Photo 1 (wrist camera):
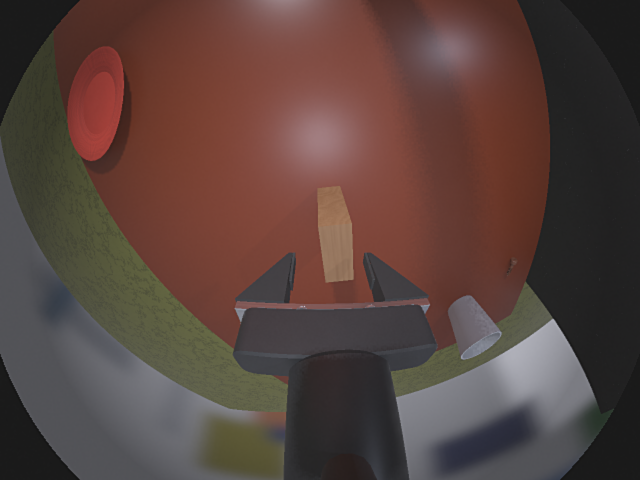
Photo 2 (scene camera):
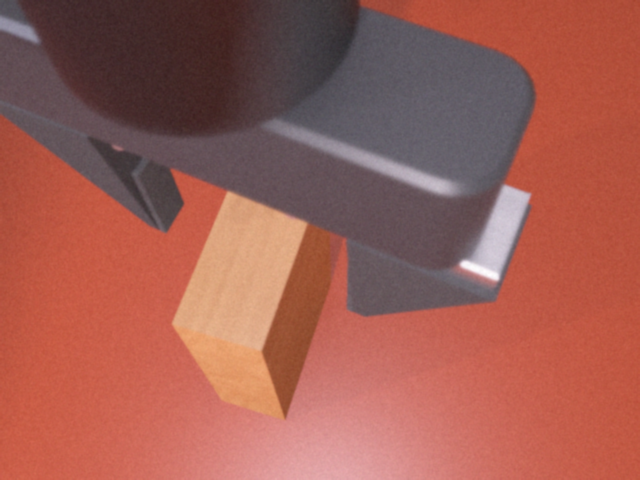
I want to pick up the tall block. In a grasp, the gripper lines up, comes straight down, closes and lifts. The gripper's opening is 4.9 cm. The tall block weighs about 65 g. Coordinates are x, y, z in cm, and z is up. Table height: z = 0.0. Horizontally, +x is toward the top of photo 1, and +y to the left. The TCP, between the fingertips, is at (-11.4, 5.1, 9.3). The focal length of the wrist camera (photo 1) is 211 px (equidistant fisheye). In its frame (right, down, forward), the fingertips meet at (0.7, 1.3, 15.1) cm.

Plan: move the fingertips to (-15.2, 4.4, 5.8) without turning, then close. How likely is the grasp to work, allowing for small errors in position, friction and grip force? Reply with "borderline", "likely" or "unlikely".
borderline

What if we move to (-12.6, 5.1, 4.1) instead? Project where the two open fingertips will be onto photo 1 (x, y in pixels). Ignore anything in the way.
(300, 234) and (352, 234)

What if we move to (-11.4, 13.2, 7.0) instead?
(208, 240) and (260, 240)

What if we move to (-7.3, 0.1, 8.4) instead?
(368, 200) and (431, 203)

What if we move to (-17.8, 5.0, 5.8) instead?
(303, 286) and (350, 285)
